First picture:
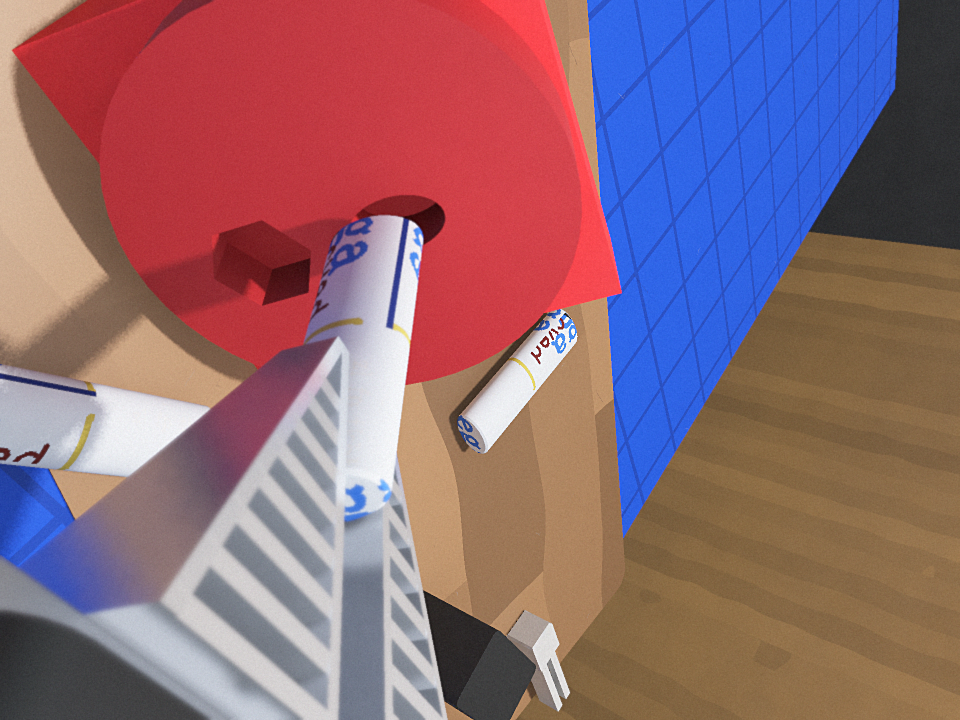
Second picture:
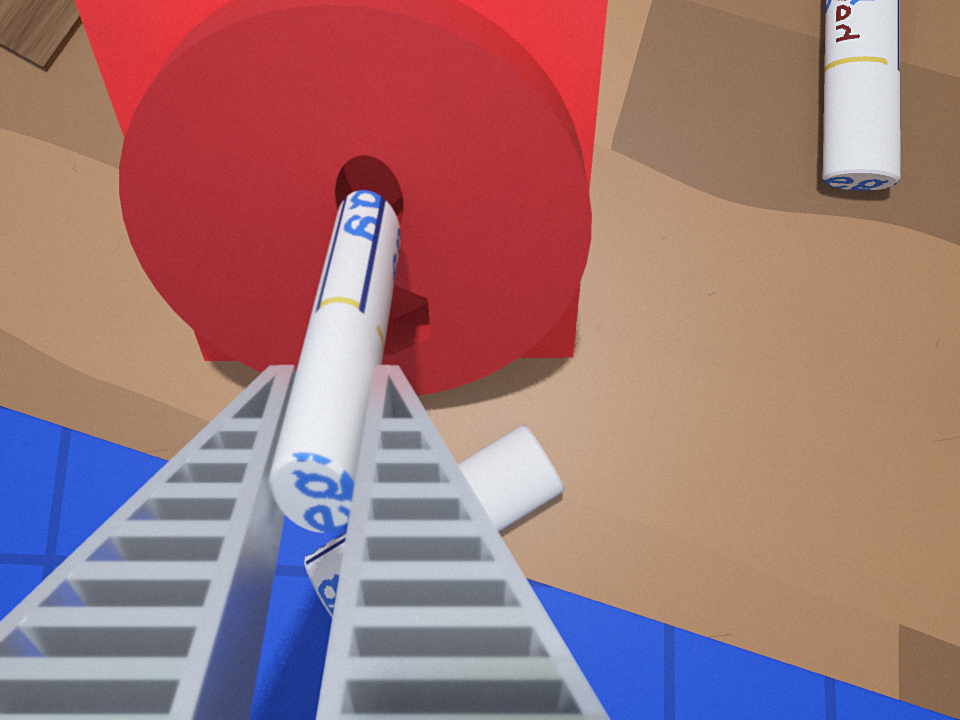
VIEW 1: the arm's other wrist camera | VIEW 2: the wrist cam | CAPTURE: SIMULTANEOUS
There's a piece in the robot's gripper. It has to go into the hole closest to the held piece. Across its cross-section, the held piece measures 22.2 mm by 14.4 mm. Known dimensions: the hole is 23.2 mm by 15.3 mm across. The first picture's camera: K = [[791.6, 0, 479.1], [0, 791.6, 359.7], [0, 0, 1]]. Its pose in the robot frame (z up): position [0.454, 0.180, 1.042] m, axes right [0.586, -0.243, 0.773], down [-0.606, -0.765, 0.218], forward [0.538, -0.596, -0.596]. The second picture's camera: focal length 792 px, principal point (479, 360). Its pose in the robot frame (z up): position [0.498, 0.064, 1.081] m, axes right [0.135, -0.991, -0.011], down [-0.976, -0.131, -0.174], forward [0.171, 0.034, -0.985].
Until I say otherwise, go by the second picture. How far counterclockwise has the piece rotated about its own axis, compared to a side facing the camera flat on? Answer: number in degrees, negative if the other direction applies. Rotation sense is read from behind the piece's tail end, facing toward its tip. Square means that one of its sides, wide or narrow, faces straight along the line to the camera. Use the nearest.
15
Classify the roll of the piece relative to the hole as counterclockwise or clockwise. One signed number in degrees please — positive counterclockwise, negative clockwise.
-1
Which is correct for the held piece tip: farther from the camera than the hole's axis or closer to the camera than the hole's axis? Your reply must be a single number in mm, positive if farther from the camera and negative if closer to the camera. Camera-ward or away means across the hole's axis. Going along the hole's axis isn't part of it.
5
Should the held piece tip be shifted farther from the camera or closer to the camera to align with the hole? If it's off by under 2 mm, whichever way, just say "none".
closer
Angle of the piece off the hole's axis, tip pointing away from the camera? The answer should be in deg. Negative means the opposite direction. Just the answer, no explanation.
-1
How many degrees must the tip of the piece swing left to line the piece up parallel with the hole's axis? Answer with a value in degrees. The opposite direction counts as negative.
1
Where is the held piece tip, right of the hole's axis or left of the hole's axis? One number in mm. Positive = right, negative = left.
1
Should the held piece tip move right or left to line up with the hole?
left
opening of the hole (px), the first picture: (397, 225)
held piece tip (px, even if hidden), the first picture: (376, 241)
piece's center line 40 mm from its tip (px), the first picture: (352, 362)
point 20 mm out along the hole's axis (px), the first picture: (390, 279)
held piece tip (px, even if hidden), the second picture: (369, 230)
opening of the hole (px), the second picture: (369, 201)
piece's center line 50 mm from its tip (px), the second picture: (335, 395)
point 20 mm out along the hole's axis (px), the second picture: (359, 254)
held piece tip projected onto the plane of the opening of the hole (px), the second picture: (371, 218)
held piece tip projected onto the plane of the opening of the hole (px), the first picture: (378, 230)
